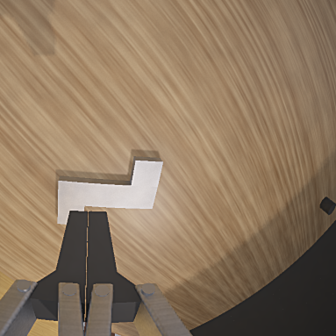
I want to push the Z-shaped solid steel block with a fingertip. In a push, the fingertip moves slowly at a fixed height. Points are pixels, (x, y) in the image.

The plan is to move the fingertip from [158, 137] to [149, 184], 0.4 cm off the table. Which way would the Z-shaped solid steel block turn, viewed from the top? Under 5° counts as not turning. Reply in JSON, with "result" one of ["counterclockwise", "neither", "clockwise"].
{"result": "clockwise"}
